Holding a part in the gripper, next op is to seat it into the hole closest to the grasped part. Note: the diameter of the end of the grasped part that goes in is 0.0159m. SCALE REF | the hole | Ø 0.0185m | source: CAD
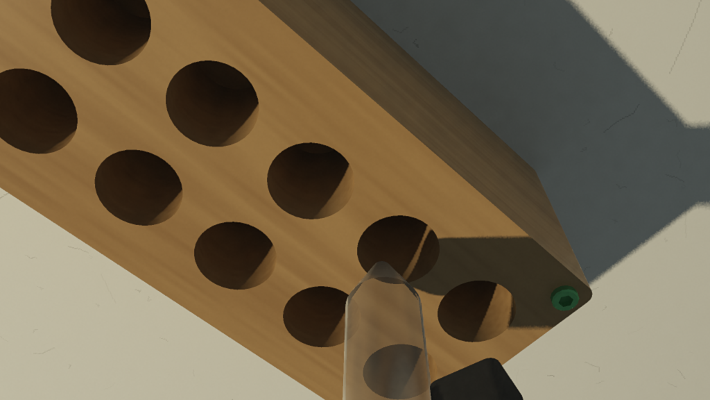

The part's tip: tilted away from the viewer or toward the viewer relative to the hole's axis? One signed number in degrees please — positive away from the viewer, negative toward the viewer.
1
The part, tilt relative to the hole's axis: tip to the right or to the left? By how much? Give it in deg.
right, 1°
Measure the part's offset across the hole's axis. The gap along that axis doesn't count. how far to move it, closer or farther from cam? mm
closer, 4.4 mm
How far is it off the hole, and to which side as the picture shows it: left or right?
4.0 mm to the left
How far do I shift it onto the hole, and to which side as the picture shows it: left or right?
4.0 mm to the right
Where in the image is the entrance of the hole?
(398, 250)
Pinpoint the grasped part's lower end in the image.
(381, 268)
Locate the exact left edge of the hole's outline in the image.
(357, 253)
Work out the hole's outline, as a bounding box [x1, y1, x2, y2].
[357, 215, 439, 283]
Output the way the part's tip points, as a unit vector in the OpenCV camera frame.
[0.01, -0.49, 0.87]
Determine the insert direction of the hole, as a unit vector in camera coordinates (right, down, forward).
[0.00, -0.50, 0.86]
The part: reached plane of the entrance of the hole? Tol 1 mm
yes
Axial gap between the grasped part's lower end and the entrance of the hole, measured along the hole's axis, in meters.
0.0002 m
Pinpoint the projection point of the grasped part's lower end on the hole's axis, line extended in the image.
(398, 251)
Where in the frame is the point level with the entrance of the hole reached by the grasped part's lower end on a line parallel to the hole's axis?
(381, 268)
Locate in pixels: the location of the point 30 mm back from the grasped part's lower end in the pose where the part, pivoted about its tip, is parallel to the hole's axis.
(387, 360)
